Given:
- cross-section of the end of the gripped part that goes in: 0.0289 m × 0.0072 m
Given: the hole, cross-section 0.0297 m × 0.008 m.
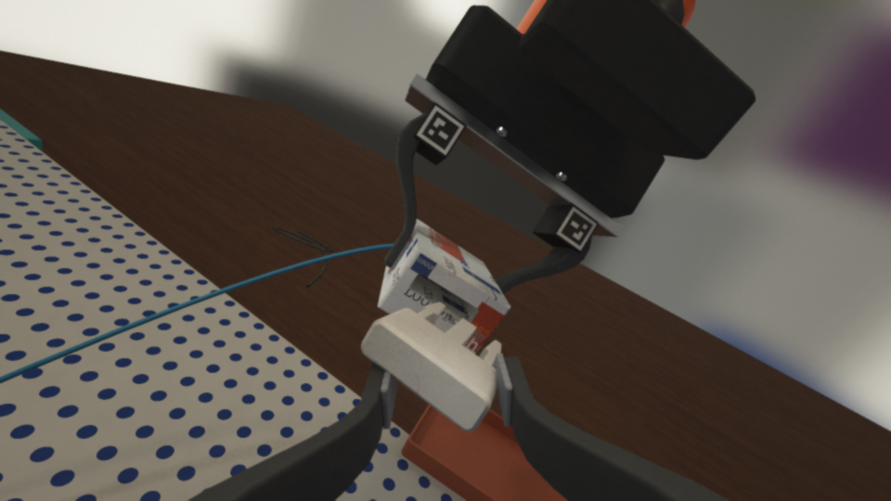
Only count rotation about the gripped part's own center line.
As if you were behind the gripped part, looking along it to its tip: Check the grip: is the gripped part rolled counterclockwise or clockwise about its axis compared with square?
Clockwise
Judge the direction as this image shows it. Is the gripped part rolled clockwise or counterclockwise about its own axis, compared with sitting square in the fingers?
Clockwise
